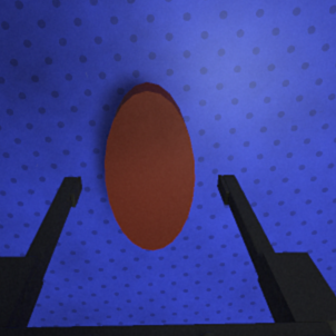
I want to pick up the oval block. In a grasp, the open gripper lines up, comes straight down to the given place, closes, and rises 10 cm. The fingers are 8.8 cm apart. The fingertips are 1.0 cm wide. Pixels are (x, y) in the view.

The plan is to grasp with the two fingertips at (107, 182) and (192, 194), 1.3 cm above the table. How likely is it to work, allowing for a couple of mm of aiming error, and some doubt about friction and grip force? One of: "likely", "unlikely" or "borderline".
borderline
